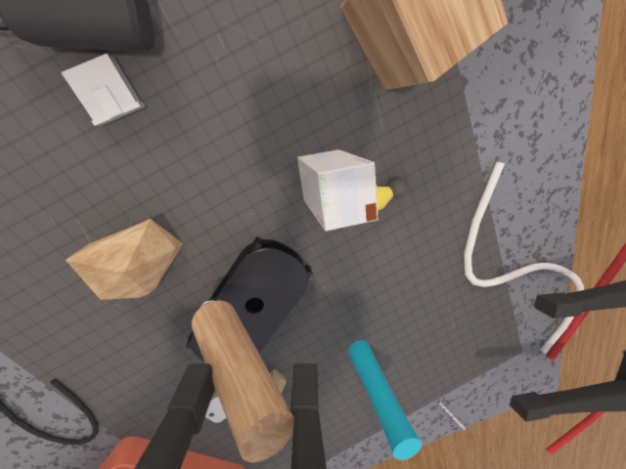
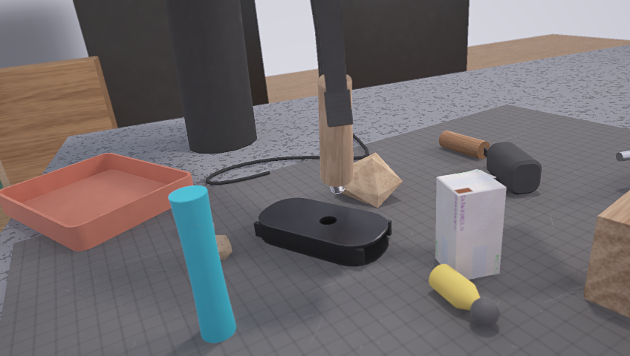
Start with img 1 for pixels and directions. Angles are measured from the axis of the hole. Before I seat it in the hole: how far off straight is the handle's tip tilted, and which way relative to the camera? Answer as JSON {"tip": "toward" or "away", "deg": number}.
{"tip": "away", "deg": 4}

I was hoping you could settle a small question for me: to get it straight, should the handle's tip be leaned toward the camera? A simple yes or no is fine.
Yes

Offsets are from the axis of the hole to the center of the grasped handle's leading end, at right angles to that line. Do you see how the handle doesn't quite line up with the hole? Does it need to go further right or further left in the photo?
It needs to go further right.

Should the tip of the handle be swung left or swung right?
It should be swung right.

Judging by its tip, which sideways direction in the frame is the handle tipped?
Left

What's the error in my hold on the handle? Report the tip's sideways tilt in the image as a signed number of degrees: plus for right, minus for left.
-18°

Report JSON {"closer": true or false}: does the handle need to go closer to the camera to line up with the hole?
{"closer": false}

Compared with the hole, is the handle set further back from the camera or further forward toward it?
Further forward

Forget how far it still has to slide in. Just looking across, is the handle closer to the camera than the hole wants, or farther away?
closer
